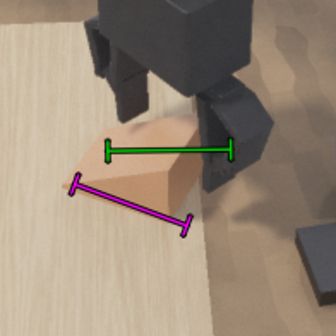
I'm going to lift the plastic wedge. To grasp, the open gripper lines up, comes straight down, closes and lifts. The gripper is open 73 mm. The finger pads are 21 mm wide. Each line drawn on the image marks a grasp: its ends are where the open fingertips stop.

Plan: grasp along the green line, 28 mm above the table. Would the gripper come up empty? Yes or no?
Yes
